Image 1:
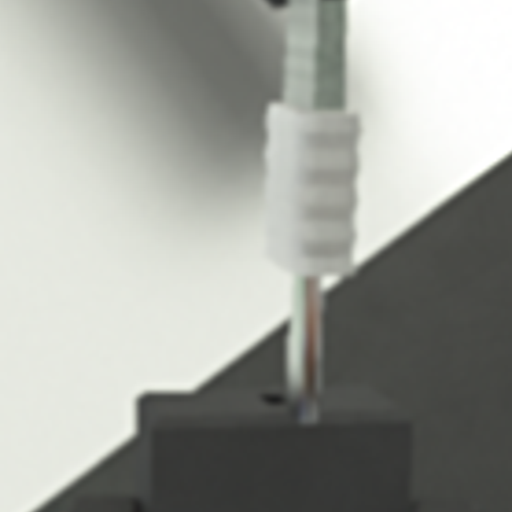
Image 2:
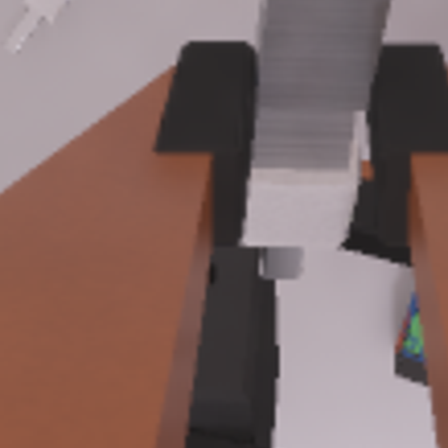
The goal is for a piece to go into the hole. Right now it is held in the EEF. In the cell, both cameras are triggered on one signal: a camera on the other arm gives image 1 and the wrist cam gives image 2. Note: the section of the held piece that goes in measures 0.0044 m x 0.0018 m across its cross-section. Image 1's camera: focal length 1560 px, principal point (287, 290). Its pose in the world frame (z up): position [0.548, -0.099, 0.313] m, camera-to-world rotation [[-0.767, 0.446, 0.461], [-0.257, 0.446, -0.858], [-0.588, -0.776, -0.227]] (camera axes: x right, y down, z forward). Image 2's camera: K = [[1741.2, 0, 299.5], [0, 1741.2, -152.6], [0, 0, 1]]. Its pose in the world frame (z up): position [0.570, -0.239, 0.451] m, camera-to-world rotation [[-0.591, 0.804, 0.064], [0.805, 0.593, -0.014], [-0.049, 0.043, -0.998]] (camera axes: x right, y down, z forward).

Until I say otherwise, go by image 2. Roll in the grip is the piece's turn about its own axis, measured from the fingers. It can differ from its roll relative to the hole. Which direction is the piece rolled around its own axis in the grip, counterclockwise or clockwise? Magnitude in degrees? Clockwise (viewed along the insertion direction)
0°

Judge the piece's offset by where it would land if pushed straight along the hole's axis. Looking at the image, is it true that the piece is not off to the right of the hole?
No
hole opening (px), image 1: (274, 399)
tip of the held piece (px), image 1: (302, 415)
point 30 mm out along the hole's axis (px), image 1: (278, 88)
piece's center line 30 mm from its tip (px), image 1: (314, 86)
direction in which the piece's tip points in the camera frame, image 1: [-0.03, 0.98, 0.20]
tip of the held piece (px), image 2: (279, 271)
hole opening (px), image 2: (192, 273)
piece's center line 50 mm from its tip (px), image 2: (316, 39)
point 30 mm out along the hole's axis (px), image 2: (174, 148)
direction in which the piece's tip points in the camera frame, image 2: [-0.07, 0.58, 0.81]
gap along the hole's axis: 0.3 mm
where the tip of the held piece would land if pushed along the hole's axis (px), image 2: (279, 272)
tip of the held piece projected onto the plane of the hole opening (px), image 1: (302, 418)
